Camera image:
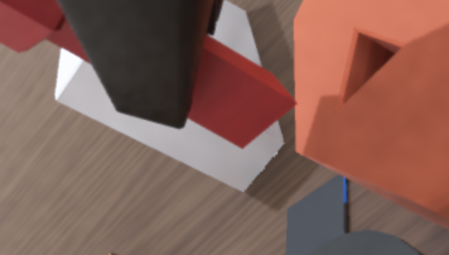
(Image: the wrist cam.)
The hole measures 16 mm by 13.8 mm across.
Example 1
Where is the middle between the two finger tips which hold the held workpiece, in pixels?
[169, 61]
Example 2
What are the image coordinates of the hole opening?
[364, 60]
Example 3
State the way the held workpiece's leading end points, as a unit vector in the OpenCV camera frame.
[0.82, 0.49, 0.29]
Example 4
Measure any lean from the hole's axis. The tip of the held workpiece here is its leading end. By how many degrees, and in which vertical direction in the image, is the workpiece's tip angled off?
2° down
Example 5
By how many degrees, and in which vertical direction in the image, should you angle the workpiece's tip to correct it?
2° up
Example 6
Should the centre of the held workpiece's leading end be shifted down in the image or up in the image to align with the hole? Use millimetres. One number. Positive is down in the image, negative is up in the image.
-15.3
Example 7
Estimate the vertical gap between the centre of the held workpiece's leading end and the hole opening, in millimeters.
9.2 mm
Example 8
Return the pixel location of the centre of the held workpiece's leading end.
[270, 108]
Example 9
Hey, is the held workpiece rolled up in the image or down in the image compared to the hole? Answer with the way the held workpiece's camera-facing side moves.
down
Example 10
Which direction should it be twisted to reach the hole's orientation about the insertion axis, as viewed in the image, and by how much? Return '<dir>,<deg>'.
counterclockwise,8
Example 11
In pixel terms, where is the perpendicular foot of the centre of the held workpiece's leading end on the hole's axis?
[322, 36]
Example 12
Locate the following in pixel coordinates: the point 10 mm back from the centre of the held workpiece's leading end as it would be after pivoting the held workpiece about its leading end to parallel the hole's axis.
[224, 83]
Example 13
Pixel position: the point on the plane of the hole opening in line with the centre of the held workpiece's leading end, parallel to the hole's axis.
[311, 130]
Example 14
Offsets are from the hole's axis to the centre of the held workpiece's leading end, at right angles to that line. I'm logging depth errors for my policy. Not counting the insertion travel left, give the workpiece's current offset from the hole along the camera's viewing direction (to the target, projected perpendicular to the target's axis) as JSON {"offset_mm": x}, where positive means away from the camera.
{"offset_mm": 4.2}
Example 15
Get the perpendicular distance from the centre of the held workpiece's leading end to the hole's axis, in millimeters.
15.9 mm
